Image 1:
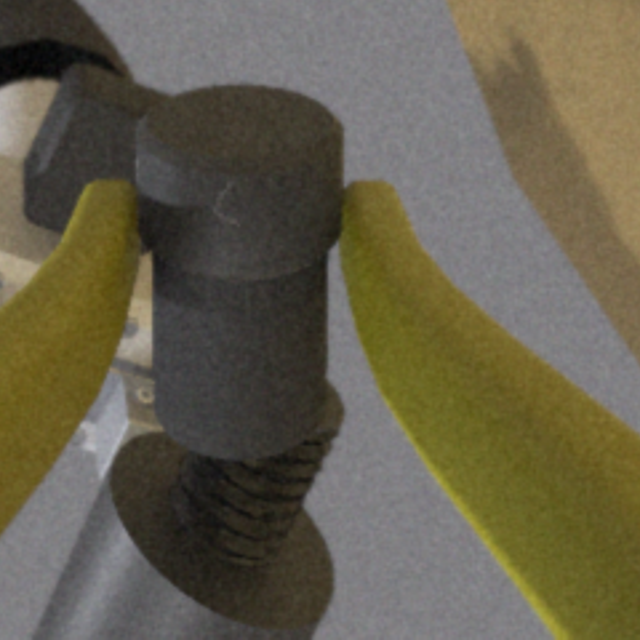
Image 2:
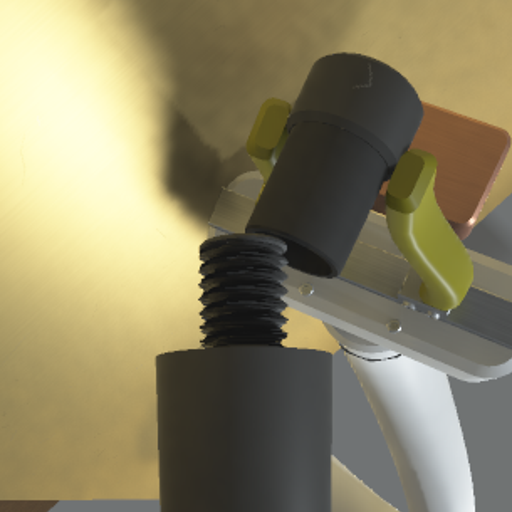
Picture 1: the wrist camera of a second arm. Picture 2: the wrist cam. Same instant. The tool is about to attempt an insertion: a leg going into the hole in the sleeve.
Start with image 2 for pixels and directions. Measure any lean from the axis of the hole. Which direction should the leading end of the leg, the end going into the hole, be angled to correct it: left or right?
right
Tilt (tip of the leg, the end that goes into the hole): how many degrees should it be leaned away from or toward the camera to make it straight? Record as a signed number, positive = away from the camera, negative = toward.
-2°
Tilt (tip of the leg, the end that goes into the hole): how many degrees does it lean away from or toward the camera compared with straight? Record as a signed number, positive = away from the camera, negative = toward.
2°
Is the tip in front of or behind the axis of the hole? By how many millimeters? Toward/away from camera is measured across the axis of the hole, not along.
In front, 7.8 mm
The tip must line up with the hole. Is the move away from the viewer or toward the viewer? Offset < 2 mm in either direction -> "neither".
Away
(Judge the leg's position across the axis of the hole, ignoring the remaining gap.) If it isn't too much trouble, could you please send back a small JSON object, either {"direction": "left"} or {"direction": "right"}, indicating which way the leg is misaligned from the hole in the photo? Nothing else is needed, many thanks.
{"direction": "left"}
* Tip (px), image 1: (290, 381)
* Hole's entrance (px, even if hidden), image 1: (240, 400)
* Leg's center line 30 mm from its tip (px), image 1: (187, 593)
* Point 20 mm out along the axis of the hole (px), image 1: (240, 558)
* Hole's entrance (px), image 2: (291, 254)
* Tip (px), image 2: (242, 245)
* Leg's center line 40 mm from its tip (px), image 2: (245, 472)
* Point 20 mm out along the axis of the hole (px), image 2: (246, 350)
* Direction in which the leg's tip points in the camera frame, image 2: [-0.01, -1.00, -0.01]
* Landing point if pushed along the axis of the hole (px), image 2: (253, 222)
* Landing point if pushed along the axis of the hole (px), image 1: (290, 348)
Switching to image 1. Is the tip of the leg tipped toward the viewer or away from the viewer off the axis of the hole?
Away
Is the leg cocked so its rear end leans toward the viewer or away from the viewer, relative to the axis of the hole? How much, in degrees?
Toward, 6°
